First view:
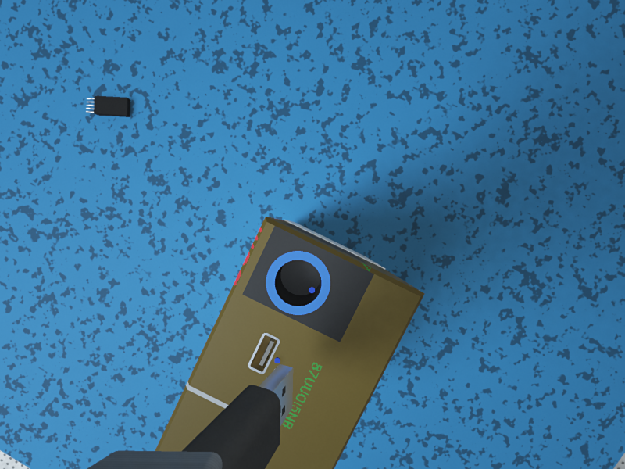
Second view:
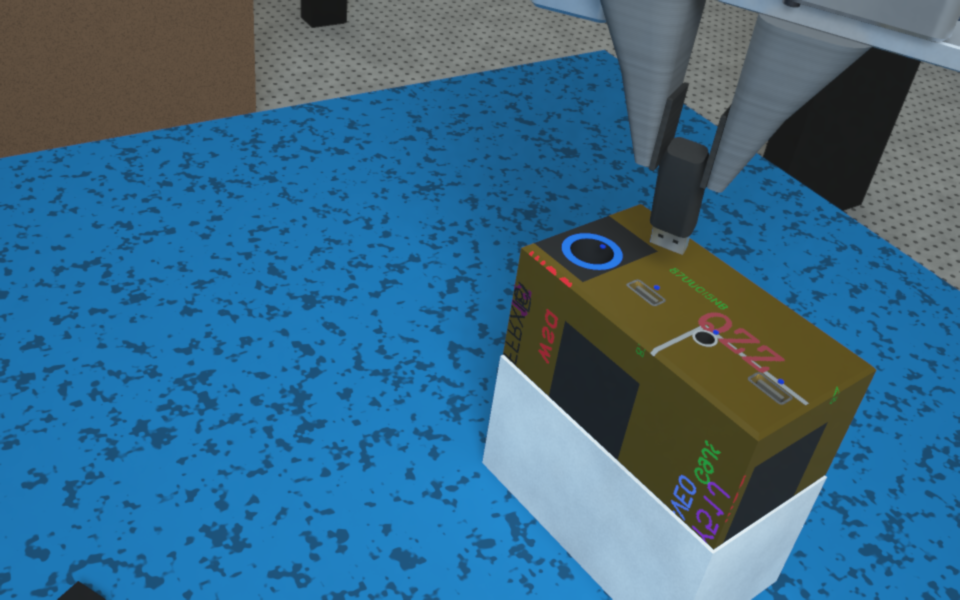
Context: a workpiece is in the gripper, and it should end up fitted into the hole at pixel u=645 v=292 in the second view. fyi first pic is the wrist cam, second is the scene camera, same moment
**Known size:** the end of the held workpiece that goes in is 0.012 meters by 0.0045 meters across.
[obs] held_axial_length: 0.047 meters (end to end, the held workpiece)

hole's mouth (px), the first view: [263, 353]
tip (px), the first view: [286, 385]
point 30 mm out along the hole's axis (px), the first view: [235, 419]
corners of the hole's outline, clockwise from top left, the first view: [265, 334], [277, 340], [262, 372], [249, 365]
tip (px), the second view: [668, 244]
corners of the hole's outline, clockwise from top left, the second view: [628, 285], [638, 280], [663, 300], [653, 304]
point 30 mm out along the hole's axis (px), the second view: [666, 220]
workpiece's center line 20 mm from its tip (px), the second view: [676, 207]
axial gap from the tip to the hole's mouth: 15.4 mm
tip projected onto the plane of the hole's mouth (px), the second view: [658, 279]
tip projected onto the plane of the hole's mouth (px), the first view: [291, 357]
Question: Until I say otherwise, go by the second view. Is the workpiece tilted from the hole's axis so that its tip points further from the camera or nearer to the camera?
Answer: further
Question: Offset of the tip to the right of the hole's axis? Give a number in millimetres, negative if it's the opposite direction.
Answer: 3.0
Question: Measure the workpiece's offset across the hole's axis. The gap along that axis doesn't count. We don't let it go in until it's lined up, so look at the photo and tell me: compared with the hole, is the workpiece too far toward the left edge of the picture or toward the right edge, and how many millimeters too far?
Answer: Toward the right edge, 3.0 mm
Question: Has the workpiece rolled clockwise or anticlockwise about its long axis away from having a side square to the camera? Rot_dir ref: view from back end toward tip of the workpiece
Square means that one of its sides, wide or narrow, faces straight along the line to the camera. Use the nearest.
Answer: clockwise
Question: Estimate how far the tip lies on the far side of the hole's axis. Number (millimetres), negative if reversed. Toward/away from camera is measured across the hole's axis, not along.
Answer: 9.3
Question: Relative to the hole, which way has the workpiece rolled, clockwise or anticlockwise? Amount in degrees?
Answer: 24 degrees anticlockwise
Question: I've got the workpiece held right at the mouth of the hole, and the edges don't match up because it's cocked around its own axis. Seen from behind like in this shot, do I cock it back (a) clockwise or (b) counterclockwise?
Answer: a
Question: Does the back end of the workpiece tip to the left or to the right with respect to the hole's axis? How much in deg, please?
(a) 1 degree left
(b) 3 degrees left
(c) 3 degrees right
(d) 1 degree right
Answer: b
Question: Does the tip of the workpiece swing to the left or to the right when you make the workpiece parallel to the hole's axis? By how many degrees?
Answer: 3 degrees left
